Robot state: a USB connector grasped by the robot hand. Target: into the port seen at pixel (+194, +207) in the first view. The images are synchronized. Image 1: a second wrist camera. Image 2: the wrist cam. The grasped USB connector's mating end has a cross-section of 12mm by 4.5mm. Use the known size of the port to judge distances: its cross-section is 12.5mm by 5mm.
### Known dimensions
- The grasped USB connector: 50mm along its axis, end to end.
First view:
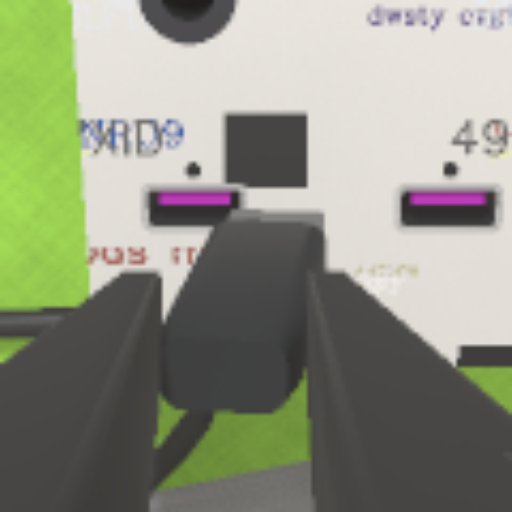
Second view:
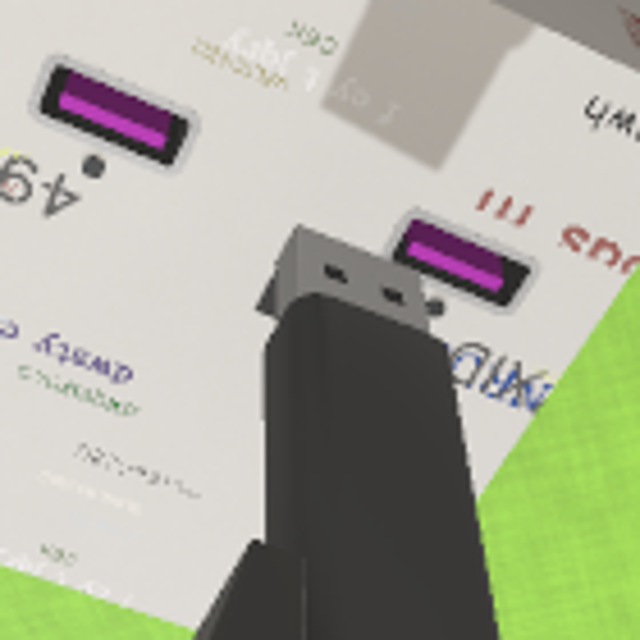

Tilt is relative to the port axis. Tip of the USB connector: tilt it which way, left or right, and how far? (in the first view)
4° to the left

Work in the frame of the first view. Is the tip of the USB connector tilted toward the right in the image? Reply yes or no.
yes

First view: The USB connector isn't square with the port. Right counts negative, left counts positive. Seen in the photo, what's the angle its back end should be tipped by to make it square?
-4°

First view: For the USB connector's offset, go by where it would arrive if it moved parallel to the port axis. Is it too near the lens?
Yes

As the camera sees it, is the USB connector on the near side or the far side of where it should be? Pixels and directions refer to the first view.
the near side

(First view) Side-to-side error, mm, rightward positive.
11.3 mm
